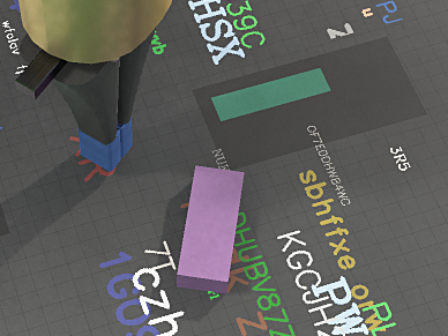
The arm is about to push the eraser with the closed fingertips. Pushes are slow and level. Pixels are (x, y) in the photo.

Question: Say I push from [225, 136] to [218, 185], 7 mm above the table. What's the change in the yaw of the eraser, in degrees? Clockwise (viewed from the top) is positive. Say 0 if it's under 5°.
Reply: 0

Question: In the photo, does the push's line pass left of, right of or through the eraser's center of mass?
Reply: Through it

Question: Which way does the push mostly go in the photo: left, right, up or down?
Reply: down
